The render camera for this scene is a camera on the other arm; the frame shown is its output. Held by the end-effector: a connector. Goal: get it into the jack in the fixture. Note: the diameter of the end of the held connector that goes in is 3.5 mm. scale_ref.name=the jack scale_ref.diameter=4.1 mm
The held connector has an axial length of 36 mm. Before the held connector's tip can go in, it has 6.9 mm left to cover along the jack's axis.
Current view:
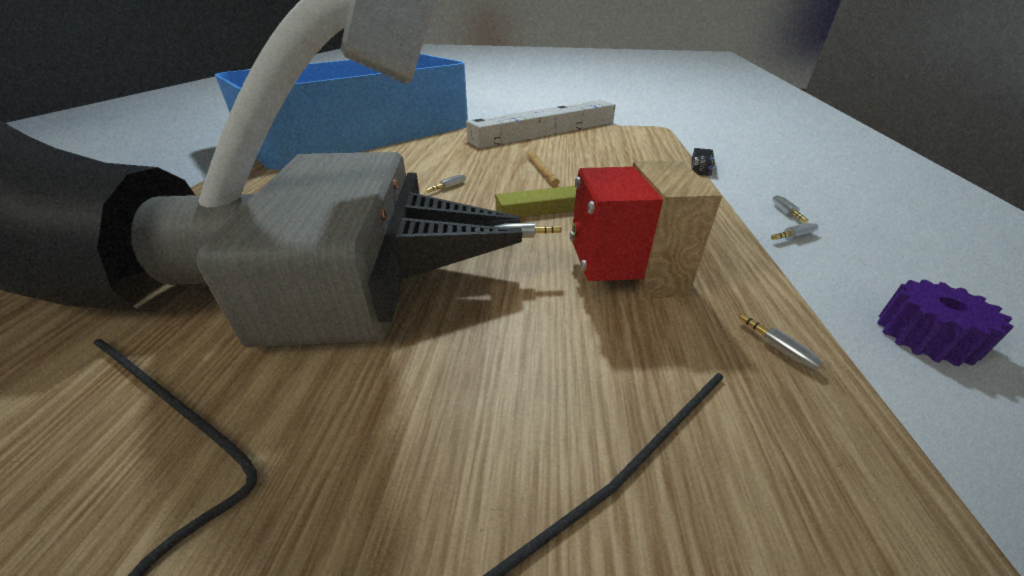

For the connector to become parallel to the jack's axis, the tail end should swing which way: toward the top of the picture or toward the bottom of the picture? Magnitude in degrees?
0°

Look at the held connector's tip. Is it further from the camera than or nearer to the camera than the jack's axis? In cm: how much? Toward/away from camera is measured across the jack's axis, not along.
Unclear from this view: probably between 0.40 cm nearer and 0.60 cm further. I'd look again from closer, or from another side.

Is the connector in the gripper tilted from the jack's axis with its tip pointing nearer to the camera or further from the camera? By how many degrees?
Hard to tell from this view: probably between 18° nearer and 11° further. A closer look or another angle would help.
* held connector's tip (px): [561, 229]
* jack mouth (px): [574, 228]
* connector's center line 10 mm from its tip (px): [541, 230]
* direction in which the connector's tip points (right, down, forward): [1.00, -0.04, 0.06]
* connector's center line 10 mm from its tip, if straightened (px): [541, 230]
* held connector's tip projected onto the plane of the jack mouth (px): [574, 228]
